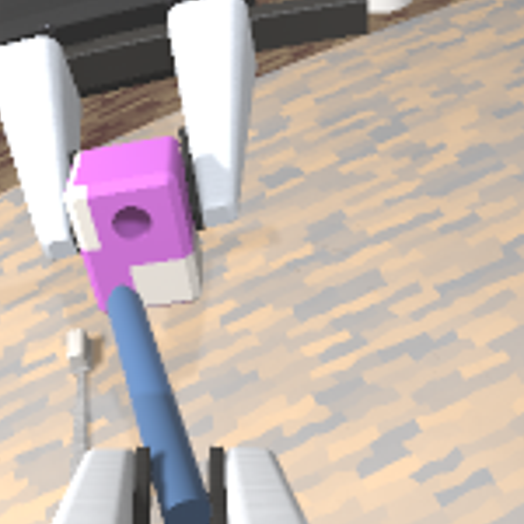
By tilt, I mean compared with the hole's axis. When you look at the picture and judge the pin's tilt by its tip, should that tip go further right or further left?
The tip should go further right.

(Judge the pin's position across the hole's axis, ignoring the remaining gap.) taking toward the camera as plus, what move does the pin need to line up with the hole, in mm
+8.7 mm

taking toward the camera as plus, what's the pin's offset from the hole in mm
-8.7 mm

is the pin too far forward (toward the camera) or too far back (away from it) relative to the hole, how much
too far back, 8.7 mm

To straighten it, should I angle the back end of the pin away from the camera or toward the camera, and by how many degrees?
Away from the camera, 10 degrees
